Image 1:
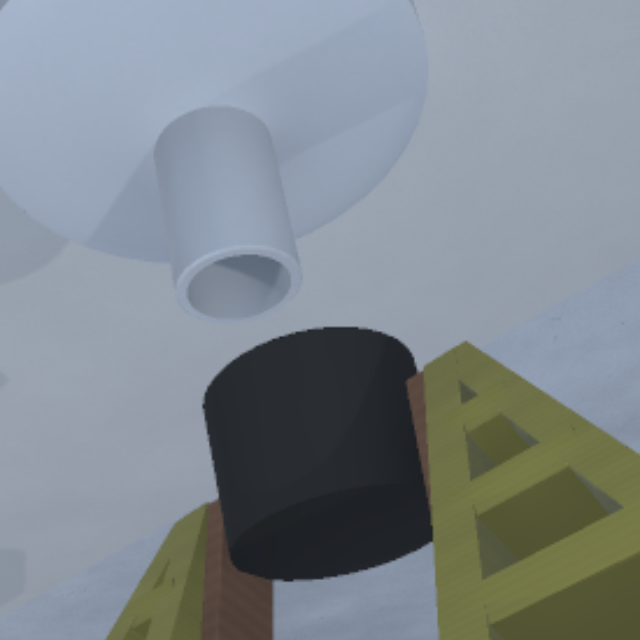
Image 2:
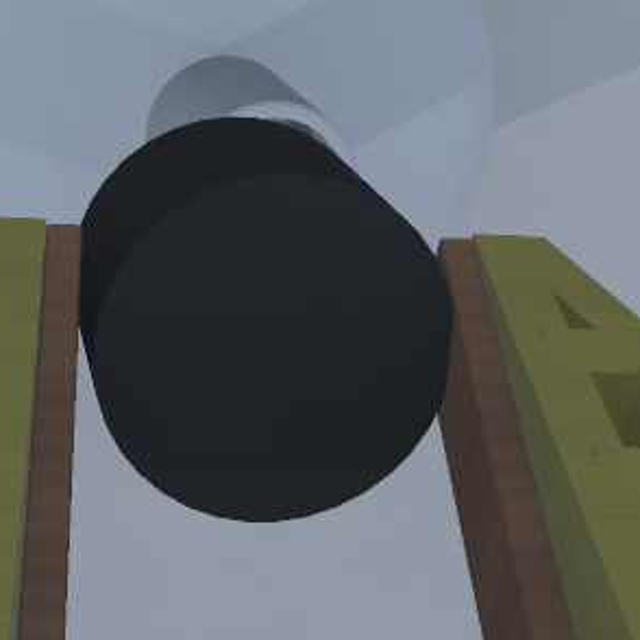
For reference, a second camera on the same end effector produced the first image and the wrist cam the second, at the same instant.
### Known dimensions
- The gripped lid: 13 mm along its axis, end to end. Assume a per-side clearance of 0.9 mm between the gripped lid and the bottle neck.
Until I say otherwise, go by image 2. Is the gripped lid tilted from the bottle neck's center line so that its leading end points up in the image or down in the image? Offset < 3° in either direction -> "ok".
ok
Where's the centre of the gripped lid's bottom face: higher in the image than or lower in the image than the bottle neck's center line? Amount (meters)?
0.0007 m lower
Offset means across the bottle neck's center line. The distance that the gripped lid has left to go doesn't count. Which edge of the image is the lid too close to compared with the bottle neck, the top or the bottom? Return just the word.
bottom
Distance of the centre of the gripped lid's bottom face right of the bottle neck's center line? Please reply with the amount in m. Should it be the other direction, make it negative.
-0.0054
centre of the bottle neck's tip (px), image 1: (239, 288)
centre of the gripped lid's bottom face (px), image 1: (309, 387)
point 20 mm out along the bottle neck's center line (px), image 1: (277, 490)
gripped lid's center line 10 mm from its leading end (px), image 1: (335, 499)
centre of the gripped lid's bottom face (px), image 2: (228, 270)
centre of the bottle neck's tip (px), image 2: (271, 190)
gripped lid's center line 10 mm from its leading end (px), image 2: (264, 331)
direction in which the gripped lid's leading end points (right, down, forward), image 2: [-0.16, -0.28, 0.95]
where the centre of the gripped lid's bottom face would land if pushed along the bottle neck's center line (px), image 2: (188, 206)
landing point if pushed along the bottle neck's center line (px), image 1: (280, 255)
